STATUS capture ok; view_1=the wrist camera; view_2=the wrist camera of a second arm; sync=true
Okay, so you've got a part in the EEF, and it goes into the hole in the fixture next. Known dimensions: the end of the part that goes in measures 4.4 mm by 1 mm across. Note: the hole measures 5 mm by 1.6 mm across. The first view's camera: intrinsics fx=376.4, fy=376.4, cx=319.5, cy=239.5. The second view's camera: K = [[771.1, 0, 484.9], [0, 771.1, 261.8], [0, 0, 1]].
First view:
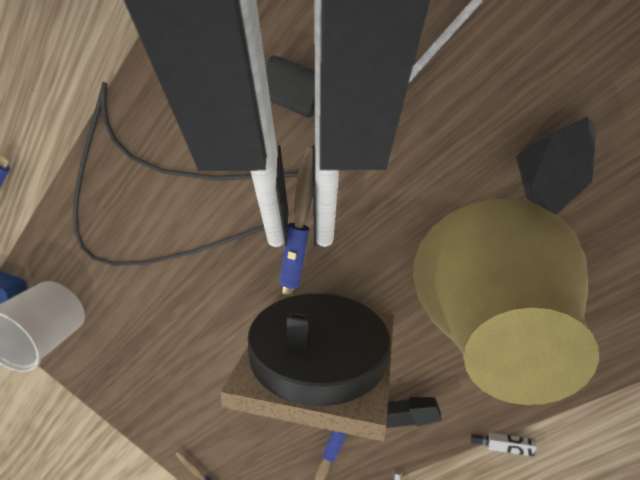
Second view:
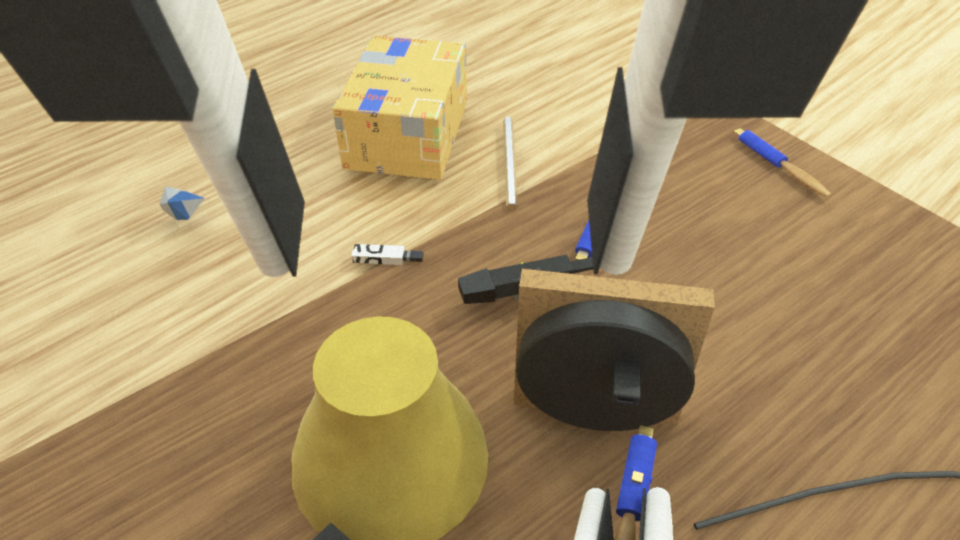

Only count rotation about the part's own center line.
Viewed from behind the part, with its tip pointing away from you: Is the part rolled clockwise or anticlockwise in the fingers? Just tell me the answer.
Clockwise

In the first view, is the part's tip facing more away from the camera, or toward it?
Away

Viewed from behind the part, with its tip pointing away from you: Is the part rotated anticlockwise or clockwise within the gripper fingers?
Clockwise
